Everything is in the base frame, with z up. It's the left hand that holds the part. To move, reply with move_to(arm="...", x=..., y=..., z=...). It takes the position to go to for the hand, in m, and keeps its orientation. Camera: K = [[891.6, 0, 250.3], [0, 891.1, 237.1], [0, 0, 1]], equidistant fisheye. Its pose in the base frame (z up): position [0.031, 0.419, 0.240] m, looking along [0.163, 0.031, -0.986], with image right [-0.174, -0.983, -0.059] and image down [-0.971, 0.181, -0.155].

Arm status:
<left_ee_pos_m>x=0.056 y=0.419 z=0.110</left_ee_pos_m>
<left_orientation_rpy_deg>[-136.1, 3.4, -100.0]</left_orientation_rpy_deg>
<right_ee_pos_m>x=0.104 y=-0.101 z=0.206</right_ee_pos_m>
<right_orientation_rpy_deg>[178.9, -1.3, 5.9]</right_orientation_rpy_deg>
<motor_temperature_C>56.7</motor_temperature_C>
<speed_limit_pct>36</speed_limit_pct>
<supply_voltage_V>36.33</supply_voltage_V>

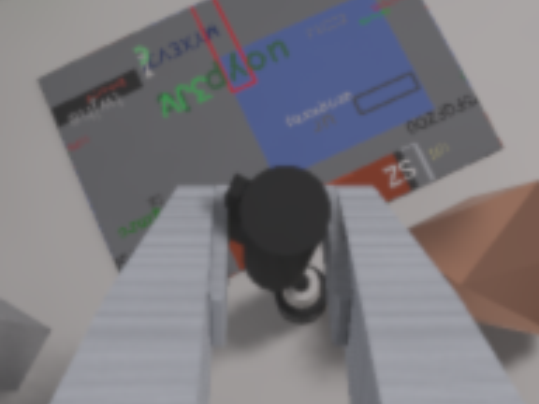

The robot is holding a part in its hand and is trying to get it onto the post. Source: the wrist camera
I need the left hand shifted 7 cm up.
move_to(arm="left", x=0.056, y=0.419, z=0.180)
